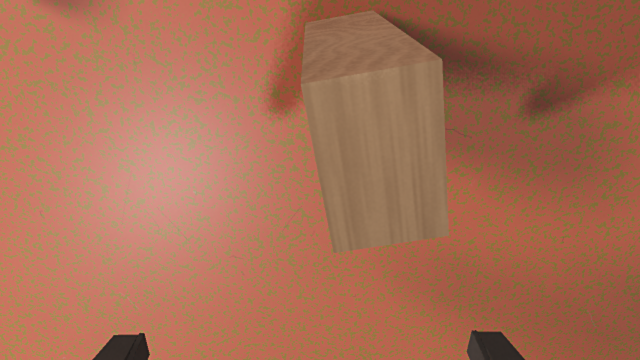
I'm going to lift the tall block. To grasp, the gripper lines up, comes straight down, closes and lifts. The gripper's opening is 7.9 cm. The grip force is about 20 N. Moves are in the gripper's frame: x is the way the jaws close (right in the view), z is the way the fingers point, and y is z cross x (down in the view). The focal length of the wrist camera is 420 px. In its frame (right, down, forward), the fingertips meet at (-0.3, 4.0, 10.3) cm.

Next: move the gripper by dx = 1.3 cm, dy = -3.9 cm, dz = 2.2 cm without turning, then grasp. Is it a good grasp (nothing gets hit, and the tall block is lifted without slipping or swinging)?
Yes

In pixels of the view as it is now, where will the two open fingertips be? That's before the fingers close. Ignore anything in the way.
(201, 160) and (516, 160)

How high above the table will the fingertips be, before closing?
5.3 cm

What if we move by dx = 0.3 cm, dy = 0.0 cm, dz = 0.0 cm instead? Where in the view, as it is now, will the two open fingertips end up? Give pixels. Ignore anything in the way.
(160, 343) and (480, 340)

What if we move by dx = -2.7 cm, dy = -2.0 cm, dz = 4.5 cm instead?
(100, 184) and (349, 184)

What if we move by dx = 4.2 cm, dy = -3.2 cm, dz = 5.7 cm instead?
(318, 137) and (551, 137)
